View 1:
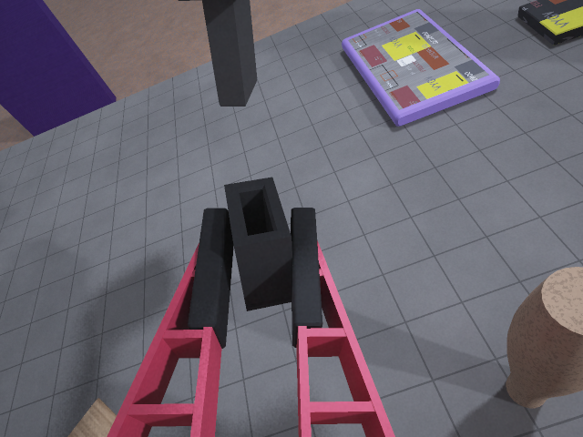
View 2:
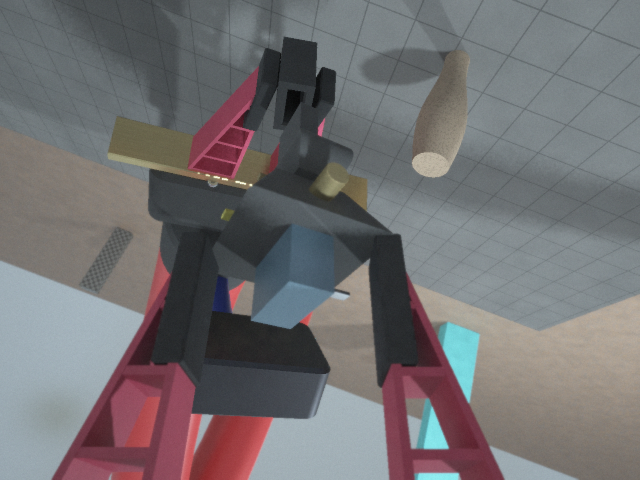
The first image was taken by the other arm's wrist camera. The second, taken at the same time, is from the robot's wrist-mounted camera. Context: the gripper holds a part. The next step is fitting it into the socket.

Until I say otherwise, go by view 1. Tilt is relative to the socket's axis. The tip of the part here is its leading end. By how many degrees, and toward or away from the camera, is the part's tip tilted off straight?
4 degrees, toward the camera.
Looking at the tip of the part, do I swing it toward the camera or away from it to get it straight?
Away
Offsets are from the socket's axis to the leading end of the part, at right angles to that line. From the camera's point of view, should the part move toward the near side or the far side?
Toward the near side.
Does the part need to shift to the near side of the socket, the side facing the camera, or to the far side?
near
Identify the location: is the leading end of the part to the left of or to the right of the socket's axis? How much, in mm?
0 mm
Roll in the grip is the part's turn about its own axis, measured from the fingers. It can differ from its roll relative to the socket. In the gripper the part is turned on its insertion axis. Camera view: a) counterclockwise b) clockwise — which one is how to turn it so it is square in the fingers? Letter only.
a
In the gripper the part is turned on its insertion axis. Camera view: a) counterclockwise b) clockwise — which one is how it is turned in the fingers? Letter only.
b
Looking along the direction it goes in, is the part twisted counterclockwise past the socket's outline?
No.
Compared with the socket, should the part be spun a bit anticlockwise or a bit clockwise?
anticlockwise
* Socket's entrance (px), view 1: (255, 208)
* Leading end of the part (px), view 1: (239, 93)
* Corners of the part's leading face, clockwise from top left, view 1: (234, 81), (256, 81), (245, 106), (220, 106)
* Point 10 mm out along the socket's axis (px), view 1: (250, 171)
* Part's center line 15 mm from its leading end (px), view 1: (229, 13)
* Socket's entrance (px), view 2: (293, 109)
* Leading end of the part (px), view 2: (298, 122)
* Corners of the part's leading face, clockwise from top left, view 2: (301, 101), (317, 109), (295, 141), (280, 135)
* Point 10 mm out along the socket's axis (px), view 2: (291, 130)
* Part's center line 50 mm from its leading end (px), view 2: (291, 274)
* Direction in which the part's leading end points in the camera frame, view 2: [0.01, -0.83, 0.56]
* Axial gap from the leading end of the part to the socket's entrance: 20 mm
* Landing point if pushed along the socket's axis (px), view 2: (301, 75)
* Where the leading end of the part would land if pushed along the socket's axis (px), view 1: (250, 172)
